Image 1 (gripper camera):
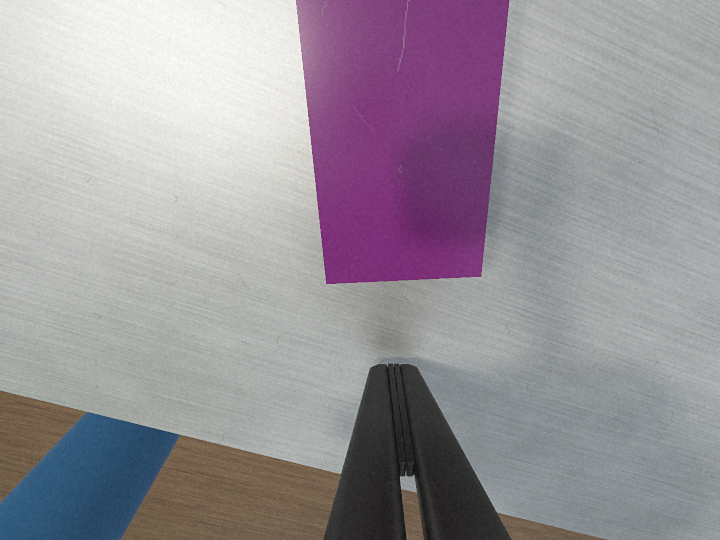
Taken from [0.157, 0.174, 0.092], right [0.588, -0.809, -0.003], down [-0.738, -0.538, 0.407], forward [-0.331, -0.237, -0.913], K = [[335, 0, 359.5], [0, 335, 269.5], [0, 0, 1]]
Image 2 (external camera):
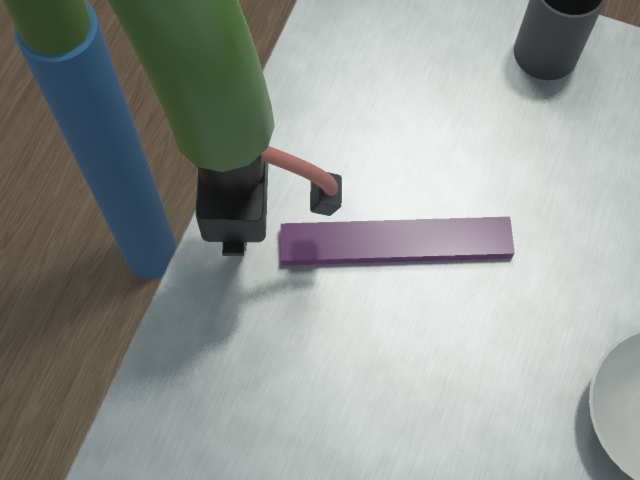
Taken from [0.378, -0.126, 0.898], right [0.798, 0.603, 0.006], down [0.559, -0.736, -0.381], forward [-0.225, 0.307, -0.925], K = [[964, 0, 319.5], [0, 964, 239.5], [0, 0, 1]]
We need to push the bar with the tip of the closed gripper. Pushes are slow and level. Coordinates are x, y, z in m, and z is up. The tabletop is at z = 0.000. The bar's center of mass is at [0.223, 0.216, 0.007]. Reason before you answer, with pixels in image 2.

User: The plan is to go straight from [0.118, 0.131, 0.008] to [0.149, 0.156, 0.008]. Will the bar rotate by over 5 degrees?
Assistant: Center of mass: [396, 240]
Path: [261, 244] to [301, 243]
The line of the push goes through the center of mass.
That leaves almost no lever to turn it.
Answer: No
